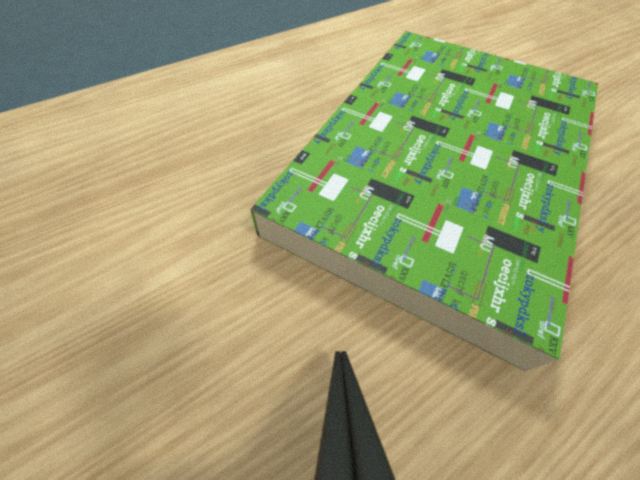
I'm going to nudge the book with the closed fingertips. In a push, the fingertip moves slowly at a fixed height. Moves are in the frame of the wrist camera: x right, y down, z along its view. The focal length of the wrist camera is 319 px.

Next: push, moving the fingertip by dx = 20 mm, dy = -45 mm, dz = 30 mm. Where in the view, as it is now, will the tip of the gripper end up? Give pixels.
(376, 249)

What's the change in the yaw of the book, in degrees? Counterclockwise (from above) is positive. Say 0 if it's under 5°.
0
